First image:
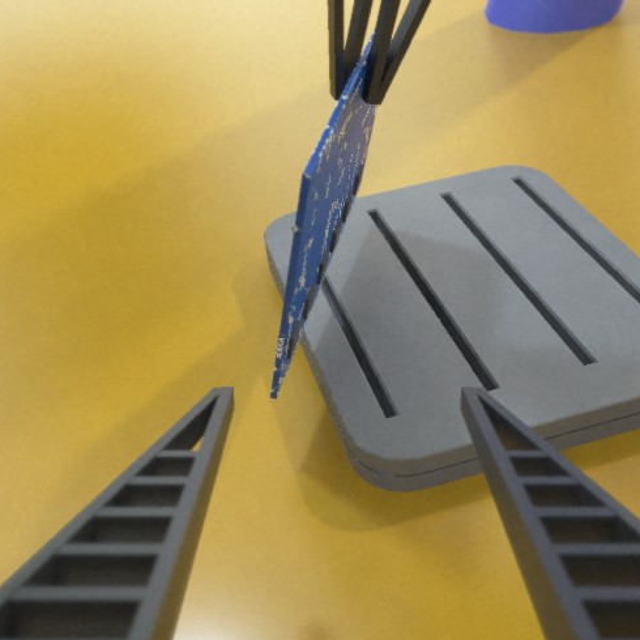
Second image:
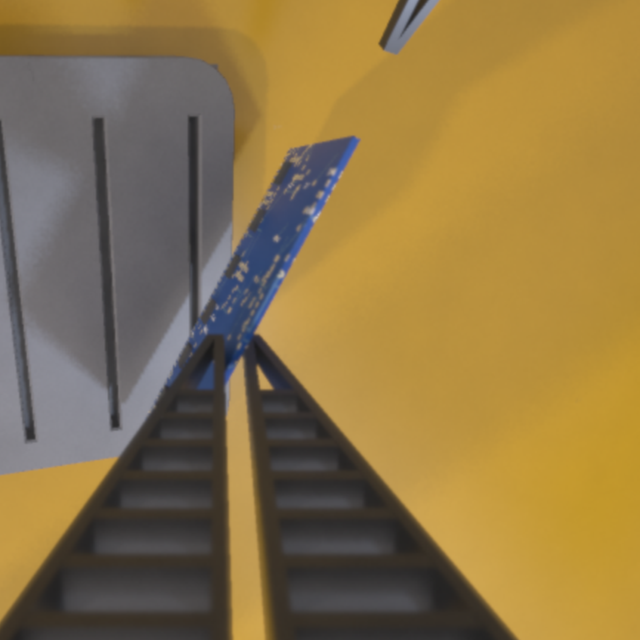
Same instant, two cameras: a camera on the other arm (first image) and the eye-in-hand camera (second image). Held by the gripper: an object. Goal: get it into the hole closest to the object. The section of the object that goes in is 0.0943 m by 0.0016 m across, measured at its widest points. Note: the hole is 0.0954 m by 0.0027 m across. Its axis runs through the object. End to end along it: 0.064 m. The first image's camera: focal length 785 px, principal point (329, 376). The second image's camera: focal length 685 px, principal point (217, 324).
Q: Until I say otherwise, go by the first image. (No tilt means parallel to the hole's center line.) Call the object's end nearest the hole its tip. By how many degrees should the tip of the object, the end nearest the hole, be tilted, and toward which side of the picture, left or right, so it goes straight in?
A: 13.2° to the right
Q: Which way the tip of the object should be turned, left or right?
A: It should be turned to the right.
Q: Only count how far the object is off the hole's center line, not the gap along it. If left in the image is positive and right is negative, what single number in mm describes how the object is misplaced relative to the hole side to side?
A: +3.3 mm
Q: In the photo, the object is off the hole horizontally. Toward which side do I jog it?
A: The right side
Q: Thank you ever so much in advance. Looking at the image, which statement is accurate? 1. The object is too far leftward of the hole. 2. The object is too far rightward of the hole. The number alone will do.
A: 1
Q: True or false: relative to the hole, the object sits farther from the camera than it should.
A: True
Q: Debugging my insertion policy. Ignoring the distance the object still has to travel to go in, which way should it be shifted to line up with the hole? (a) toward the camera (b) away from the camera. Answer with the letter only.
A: a
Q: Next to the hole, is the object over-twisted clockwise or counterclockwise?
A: clockwise
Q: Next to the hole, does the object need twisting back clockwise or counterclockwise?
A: counterclockwise
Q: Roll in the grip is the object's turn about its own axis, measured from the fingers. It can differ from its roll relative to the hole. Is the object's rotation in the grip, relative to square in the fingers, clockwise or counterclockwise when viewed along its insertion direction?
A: Clockwise
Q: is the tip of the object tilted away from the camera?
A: yes
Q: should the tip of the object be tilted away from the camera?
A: no
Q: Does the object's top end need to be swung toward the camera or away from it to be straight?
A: The top end needs to be swung away from the camera.
